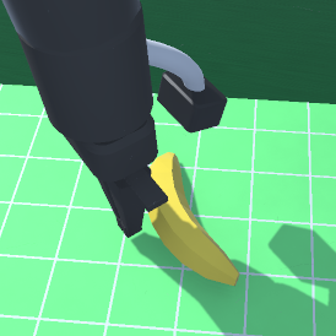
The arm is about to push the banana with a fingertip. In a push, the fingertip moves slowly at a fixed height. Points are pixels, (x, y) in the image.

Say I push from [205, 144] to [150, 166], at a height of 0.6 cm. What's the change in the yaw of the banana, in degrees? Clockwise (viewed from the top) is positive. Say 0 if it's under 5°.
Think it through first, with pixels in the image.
In the image, it goes mostly left.
The center of mass is at [178, 215]. Projected to the push's height, it's at [179, 221].
The push's line passes above the center of mass.
Pushing left, above the center of mass, turns it counterclockwise.
Answer: -20
